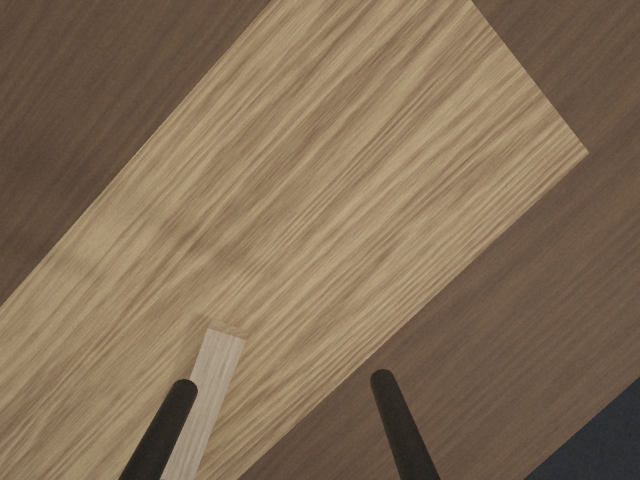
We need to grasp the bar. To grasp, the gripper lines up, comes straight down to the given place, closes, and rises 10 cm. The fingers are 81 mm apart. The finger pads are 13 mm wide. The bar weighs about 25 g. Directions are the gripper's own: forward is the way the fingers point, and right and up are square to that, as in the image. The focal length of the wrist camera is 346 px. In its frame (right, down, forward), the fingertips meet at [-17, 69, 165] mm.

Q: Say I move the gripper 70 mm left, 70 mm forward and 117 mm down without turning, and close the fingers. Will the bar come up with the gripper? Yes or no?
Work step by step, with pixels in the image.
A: Open fingertips: [142, 475] and [254, 467]
Their height above the table: 5 mm
Way in: clear.
The fingers overlap it by 8 mm from their tips.
They meet a corner or a slope.
That's too steep for friction to hold.
Answer: No

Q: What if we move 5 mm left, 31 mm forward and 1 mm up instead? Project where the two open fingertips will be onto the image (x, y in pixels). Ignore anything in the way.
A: [205, 351] and [350, 345]

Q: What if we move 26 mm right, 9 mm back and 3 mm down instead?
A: [252, 403] and [428, 393]

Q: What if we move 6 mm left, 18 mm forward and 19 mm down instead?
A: [200, 398] and [351, 390]

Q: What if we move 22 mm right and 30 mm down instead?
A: [250, 440] and [411, 430]

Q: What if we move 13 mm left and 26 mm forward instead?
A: [187, 359] and [336, 352]

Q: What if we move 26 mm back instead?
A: [179, 429] and [381, 418]

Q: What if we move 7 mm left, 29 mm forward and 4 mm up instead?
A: [199, 348] and [346, 341]

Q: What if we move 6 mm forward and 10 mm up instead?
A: [200, 361] and [367, 354]
